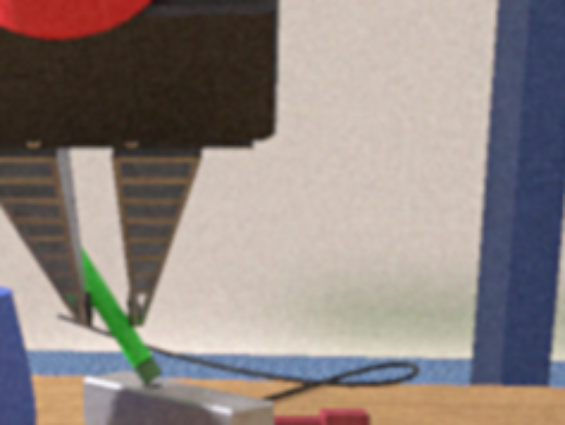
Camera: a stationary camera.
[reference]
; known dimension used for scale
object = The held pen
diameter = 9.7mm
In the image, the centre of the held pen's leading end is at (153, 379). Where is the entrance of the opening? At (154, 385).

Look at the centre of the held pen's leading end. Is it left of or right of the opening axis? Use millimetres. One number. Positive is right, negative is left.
-0.2

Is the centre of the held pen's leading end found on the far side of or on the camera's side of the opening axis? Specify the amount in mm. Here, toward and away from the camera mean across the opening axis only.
Unclear from this view: somewhere between 20.0 mm to the camera's side and 1.0 mm to the far side. A closer look or another angle would help.

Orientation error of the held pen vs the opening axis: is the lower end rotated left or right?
right

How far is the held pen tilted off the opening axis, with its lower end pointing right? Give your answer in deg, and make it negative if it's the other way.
33
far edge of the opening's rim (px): (154, 382)
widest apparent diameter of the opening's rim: 26 px
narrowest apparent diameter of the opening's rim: 5 px
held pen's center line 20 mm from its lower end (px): (127, 338)
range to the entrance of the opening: 54.1 cm
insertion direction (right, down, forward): [0.00, 0.96, 0.28]
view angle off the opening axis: 78°
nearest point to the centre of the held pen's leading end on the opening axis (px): (154, 378)
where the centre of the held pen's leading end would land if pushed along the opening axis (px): (153, 386)
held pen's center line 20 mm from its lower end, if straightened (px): (153, 331)
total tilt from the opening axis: 33°
